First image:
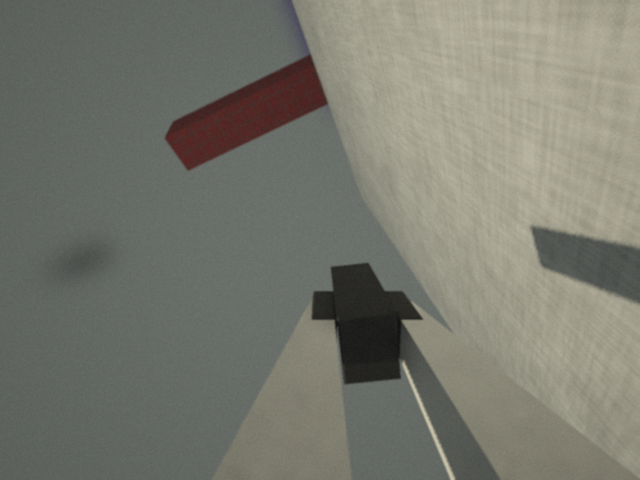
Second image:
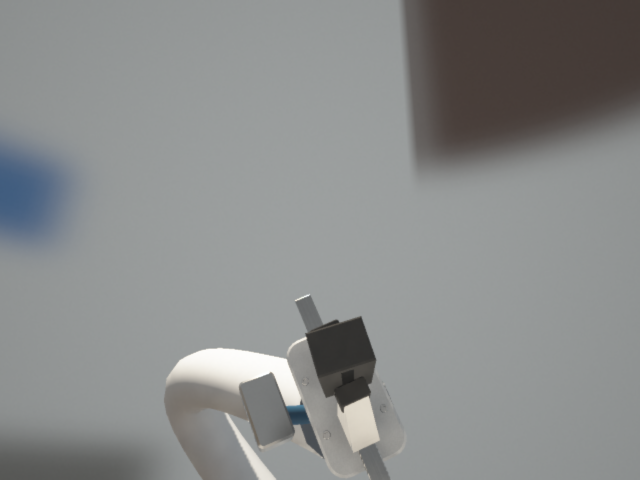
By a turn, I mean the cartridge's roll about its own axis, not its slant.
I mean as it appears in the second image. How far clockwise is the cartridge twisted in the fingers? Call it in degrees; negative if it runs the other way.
6.5

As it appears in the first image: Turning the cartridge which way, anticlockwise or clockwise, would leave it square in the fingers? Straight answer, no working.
clockwise

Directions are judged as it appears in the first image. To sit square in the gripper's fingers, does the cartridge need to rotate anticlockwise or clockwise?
clockwise

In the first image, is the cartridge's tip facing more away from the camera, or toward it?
away

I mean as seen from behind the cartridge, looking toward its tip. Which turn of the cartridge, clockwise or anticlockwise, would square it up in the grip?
clockwise

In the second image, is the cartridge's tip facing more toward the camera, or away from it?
toward
